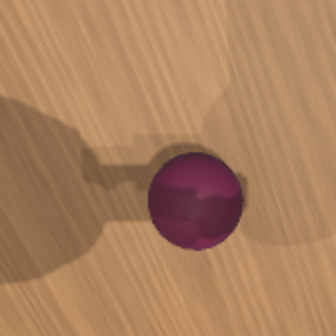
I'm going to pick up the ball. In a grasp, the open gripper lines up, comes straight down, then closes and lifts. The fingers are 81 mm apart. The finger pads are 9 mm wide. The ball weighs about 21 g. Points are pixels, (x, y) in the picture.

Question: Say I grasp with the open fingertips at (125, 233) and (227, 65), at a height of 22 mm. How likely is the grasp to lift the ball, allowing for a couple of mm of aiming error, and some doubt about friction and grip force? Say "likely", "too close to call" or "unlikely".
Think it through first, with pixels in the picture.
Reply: Way in: clear.
The fingers overlap it by 13 mm from their tips.
They only catch its edge, so the first finger pushes it aside.
Answer: unlikely
